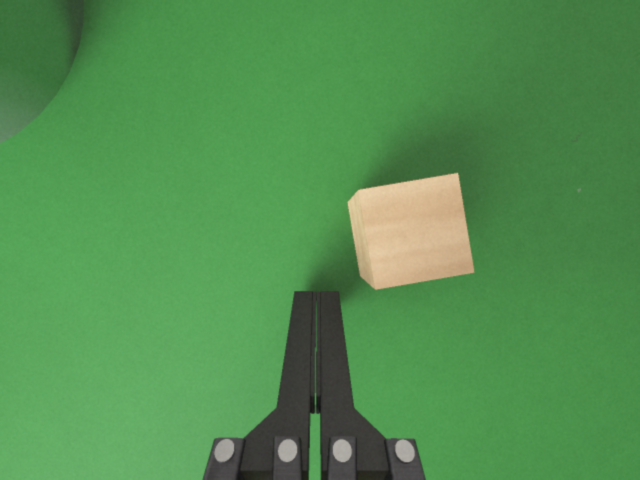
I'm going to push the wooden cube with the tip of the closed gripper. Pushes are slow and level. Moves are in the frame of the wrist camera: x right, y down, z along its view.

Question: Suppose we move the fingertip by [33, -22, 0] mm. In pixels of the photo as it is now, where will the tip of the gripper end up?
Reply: [396, 248]

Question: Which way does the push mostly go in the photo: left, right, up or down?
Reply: right

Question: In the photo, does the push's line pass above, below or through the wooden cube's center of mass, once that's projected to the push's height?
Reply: Below it

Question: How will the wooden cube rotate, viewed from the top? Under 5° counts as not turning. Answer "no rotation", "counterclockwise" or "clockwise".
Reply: counterclockwise
